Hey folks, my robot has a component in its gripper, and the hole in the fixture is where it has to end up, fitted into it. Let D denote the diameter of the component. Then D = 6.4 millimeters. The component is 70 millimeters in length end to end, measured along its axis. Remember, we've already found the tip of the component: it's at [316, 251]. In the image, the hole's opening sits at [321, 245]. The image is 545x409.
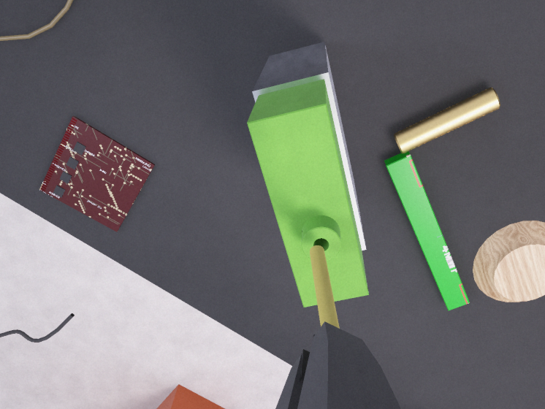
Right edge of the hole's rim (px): [329, 245]
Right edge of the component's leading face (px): [324, 251]
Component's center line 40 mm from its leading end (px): [327, 311]
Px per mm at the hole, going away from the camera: 2.0
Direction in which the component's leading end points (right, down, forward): [-0.09, -0.56, 0.83]
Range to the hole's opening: 22.3 cm
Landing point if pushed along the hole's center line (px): [316, 242]

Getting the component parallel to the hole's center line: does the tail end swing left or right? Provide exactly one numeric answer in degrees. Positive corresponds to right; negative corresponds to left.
-5

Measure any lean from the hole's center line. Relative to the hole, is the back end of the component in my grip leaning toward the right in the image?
Yes

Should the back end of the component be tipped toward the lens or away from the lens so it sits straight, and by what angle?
Toward the lens, 4°

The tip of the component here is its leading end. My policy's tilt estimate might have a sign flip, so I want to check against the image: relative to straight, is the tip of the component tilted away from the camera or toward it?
The tip is tilted toward the camera.

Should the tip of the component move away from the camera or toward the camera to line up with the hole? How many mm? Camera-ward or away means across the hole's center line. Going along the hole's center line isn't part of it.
Away, 1.2 mm
